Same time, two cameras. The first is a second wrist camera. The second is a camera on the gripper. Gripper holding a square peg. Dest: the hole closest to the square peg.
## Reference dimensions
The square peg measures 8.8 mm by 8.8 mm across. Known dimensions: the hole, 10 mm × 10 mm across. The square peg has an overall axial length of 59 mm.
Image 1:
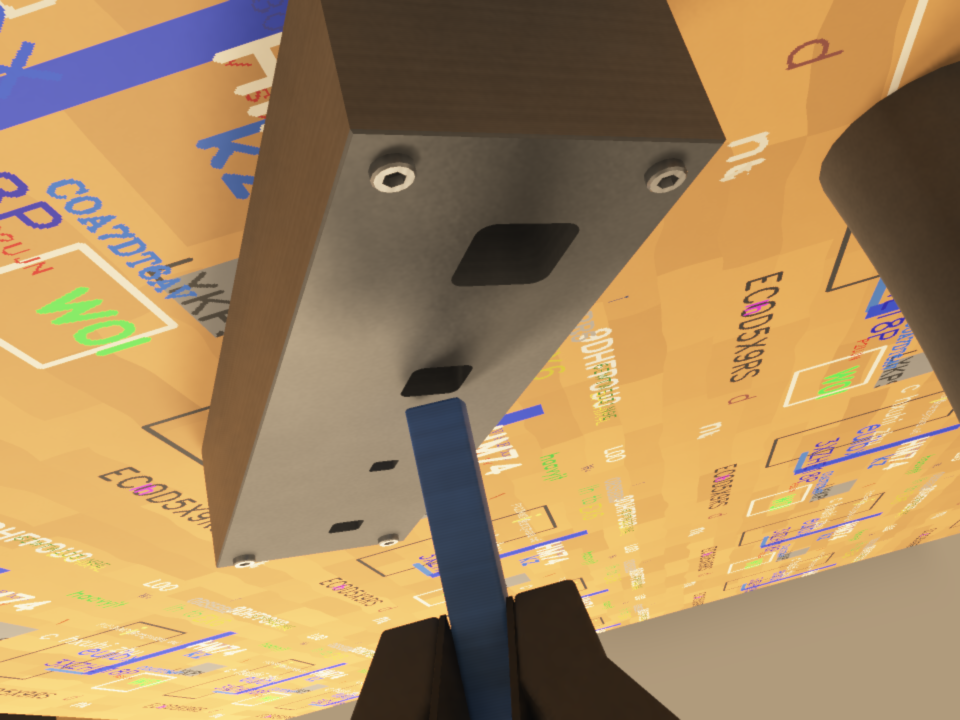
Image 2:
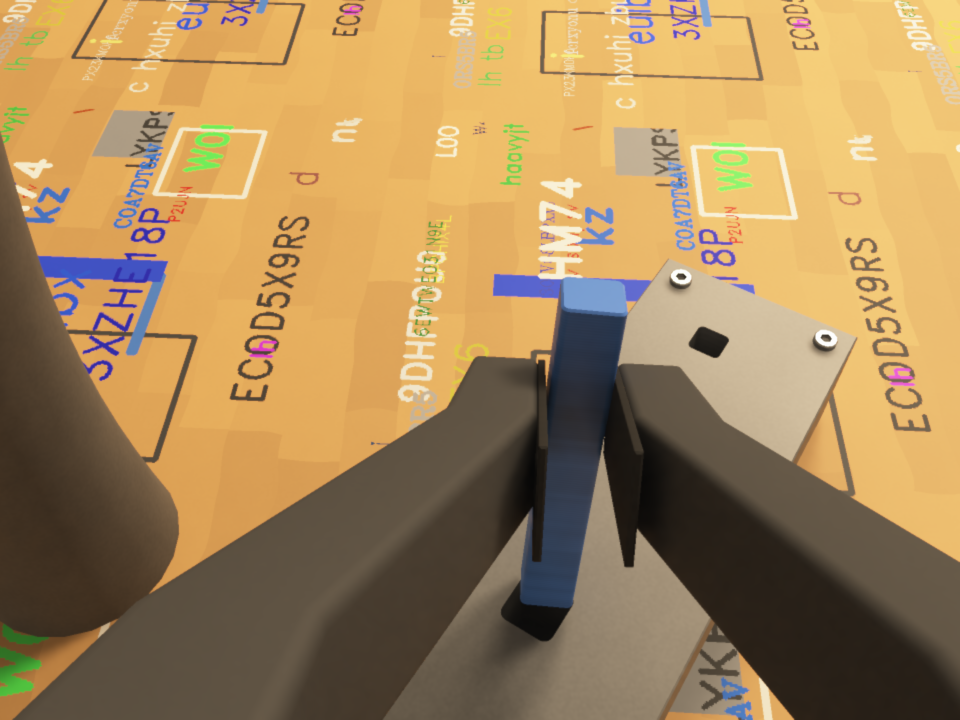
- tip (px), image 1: [435, 405]
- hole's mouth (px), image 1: [436, 381]
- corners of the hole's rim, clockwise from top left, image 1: [414, 368], [475, 364], [456, 392], [398, 397]
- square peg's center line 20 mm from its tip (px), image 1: [462, 530]
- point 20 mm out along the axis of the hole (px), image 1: [465, 501]
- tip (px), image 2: [546, 586]
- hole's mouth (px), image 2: [537, 606]
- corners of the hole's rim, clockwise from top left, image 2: [527, 569], [577, 598], [547, 645], [496, 614]
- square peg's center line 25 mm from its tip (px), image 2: [563, 479]
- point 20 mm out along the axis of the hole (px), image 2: [542, 550]
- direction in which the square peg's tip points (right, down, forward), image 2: [-0.07, 0.80, 0.59]
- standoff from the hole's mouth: 2.9 mm
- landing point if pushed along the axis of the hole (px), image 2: [545, 594]
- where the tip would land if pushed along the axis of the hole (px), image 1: [431, 388]

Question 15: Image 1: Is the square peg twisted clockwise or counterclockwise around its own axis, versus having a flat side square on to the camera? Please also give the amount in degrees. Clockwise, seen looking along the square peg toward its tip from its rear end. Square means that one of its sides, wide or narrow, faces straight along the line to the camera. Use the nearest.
counterclockwise, 8°

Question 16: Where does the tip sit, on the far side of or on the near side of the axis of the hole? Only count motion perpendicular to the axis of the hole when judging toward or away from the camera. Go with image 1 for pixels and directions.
far side

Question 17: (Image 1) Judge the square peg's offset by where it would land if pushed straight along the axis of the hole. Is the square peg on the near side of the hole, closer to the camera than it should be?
No

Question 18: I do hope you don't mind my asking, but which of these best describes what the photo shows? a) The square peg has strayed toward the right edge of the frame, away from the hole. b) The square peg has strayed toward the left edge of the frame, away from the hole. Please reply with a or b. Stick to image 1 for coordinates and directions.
b

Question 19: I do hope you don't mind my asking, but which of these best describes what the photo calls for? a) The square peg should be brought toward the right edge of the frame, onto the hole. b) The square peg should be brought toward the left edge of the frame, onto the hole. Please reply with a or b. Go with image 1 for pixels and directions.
a

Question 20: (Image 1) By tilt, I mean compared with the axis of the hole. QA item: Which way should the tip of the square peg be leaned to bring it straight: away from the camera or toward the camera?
The tip should be leaned 15° away from the camera.

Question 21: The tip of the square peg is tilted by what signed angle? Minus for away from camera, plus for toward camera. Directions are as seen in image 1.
+15°

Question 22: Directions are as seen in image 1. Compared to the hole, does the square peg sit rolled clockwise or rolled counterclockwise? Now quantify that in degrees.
counterclockwise, 29°

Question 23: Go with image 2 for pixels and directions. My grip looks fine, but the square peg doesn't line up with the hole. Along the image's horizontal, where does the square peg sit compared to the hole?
To the right of it.

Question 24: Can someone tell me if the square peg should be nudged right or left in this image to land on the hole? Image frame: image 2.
It should be nudged left.
